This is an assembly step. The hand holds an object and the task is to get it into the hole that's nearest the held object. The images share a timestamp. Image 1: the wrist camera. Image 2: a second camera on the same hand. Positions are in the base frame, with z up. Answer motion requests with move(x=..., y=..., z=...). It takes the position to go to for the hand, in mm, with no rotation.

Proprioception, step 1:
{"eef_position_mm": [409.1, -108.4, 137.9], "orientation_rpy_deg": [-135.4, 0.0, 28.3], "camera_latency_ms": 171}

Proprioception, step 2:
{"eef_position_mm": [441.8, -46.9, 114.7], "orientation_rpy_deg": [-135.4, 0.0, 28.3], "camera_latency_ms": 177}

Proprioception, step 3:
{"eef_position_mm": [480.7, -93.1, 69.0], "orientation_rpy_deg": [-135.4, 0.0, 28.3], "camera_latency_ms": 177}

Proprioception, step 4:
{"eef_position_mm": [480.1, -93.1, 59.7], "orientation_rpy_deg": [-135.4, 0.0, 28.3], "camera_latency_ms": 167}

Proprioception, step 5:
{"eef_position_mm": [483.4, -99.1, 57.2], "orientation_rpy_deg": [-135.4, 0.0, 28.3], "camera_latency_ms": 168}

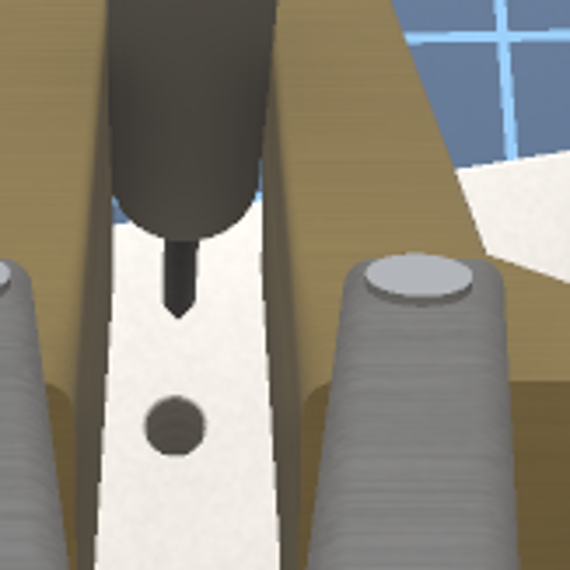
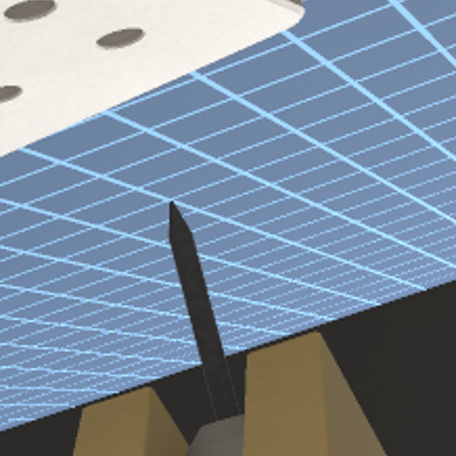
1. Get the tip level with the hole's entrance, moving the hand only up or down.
move(x=483.4, y=-99.1, z=41.0)

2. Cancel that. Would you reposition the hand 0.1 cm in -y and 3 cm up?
move(x=483.4, y=-100.1, z=87.2)

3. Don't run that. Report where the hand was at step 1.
[409.1, -108.4, 137.9]
